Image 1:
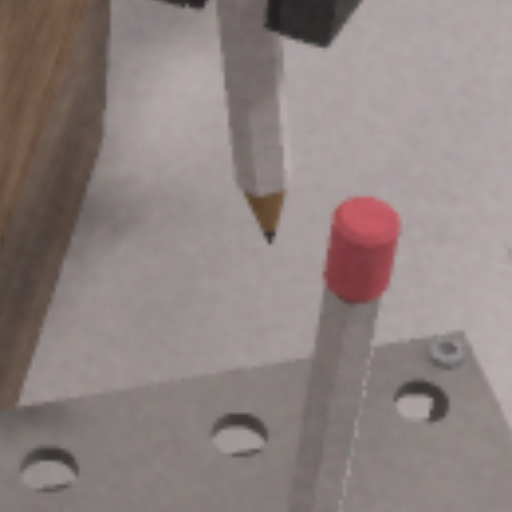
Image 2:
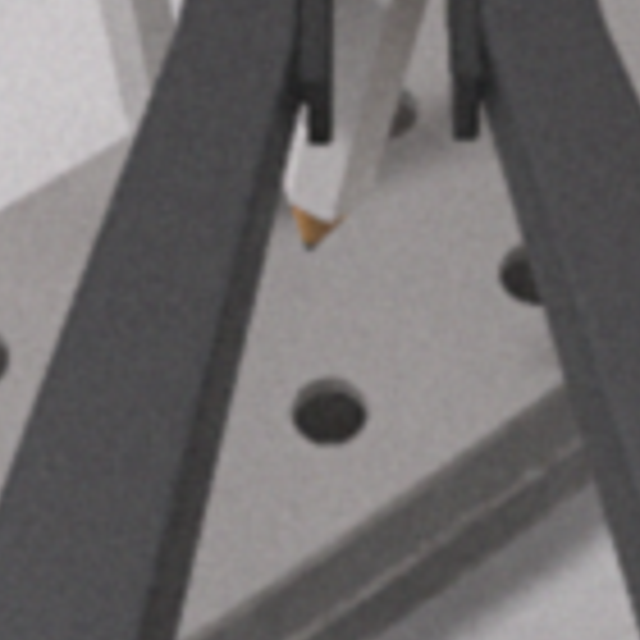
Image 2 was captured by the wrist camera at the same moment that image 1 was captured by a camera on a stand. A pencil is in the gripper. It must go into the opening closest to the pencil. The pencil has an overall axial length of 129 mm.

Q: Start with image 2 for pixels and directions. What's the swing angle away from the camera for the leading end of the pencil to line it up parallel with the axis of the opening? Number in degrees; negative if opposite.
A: -2
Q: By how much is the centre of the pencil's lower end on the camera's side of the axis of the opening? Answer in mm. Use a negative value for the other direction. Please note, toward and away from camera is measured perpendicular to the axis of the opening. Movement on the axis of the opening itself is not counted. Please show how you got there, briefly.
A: Image 2: leading end at (309, 248), opening at (329, 411)
Image 1: leading end at (270, 241), opening at (239, 434)
Let g be the gap along the axis, d the offset away from image 2's camera, and s the offset to the right in image 2
s ≈ -0.3 mm
In image 2 it looks 17.1 mm out along the axis: 0.44 g + 0.9 d = 17.1
In image 1 it looks 30.5 mm out along the axis: 0.64 g - 0.76 d + 0.1 s = 30.5
Solving: g = 44.5 mm, d = -2.7 mm
Answer: 2.7
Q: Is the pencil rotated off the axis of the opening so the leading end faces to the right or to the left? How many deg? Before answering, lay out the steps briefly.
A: Leading end at (309, 248)
30 mm back along its center line: (351, 82)
If it were straight, that would be at (291, 76)
The difference has a component of 59.5 px to the right
At about 11.12 px/mm, that's 59.5 / 11.12 = 5.4 mm
Its back end leans asin(5.4 / 30) = 10° that way, so its leading end points to the left
Answer: 10° left
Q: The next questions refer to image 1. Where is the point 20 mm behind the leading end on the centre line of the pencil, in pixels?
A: (260, 142)
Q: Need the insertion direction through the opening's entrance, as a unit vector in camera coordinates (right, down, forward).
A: [-0.10, 0.65, 0.75]
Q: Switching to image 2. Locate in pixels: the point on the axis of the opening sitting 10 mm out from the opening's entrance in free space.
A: (325, 376)
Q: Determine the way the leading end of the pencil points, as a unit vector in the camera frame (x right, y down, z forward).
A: [-0.17, 0.63, 0.75]
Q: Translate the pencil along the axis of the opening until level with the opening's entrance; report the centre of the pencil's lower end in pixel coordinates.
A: (329, 430)
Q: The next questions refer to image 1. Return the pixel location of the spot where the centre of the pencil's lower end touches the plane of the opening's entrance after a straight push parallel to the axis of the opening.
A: (245, 423)
